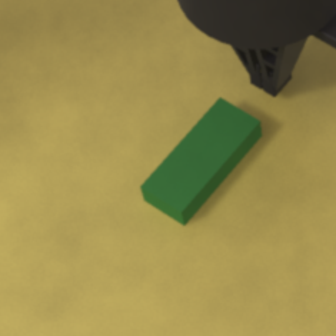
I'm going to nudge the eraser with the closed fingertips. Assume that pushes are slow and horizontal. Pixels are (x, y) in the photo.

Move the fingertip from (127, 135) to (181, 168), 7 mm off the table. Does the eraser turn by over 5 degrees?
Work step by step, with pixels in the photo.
In the photo, it goes mostly right.
The center of mass is at (202, 160).
The push's line passes below the center of mass.
Pushing right, below the center of mass, turns it counterclockwise.
Answer: Yes.
